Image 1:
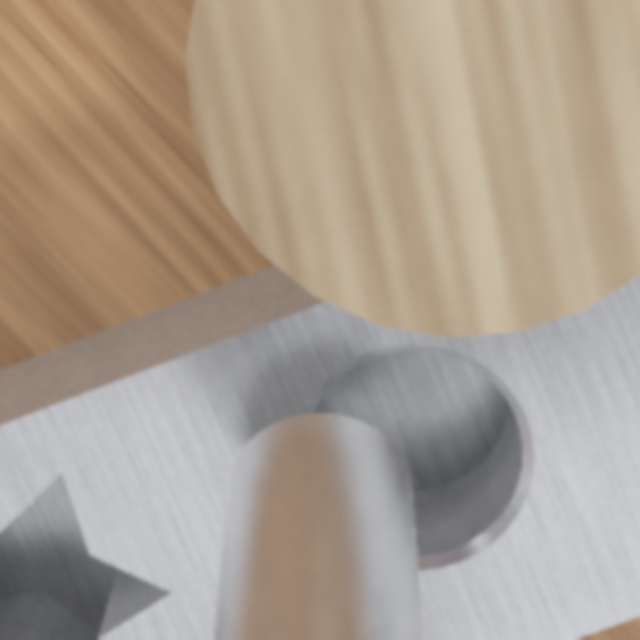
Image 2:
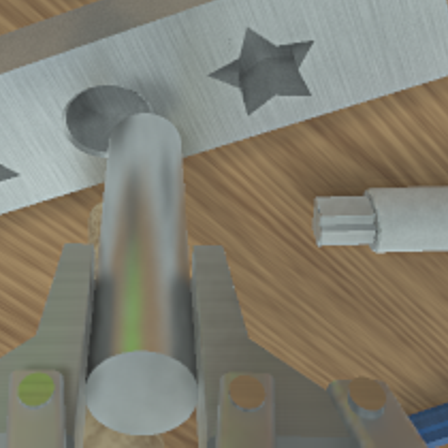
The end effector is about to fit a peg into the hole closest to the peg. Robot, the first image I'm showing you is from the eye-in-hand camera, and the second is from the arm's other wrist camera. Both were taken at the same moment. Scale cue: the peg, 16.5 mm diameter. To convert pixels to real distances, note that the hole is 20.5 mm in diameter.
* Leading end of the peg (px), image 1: (320, 494)
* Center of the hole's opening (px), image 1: (413, 458)
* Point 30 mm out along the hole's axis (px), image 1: (425, 629)
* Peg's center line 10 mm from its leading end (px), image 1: (319, 563)
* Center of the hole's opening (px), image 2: (108, 122)
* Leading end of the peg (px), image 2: (145, 144)
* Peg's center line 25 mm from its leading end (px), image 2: (143, 223)
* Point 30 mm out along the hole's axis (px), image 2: (102, 227)
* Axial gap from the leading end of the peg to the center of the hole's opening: 0.74 cm
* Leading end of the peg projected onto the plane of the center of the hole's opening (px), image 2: (144, 122)
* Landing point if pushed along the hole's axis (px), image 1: (322, 458)

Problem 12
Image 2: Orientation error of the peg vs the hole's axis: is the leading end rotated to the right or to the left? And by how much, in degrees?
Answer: Right, 1°

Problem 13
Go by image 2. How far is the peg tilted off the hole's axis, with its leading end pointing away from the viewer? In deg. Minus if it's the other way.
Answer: +8

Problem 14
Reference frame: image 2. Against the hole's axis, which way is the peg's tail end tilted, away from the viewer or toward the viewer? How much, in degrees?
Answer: Toward, 8°

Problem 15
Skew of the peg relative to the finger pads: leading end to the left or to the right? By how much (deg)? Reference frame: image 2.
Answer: 0°
